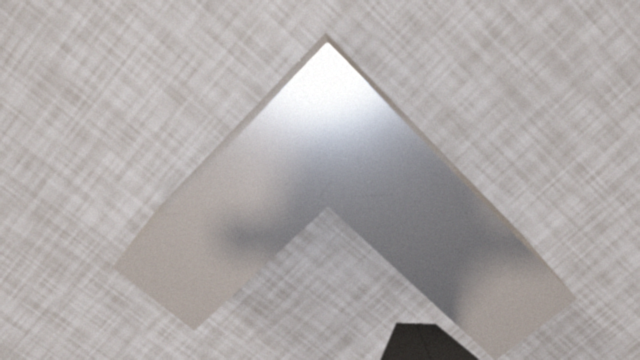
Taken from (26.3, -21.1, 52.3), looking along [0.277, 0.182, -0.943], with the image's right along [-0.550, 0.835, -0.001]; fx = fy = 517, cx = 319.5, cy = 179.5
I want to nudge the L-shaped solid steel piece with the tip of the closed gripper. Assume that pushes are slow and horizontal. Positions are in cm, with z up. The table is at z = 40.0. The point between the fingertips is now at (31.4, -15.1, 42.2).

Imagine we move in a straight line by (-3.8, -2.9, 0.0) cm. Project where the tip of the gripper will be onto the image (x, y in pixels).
(410, 144)

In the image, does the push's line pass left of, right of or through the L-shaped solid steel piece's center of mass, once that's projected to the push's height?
Right of it

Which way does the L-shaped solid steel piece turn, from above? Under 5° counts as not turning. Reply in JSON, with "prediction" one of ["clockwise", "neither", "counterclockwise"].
{"prediction": "counterclockwise"}
